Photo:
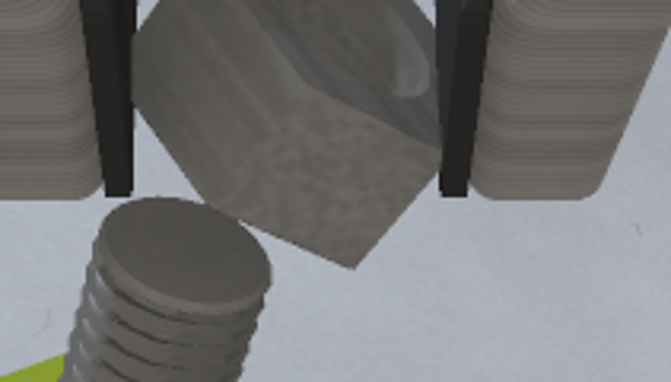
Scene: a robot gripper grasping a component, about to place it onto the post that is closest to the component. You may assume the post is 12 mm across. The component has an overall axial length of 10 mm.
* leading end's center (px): [253, 141]
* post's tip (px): [186, 249]
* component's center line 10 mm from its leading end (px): [346, 23]
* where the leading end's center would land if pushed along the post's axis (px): [227, 228]
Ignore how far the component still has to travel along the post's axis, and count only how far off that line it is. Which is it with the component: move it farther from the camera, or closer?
Move it closer to the camera, 4 mm.
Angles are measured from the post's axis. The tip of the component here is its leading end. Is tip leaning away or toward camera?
toward
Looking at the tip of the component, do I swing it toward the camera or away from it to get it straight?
Away
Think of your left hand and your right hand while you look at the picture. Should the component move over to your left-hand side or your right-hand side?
It should move over to the left-hand side.
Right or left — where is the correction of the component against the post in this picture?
Left
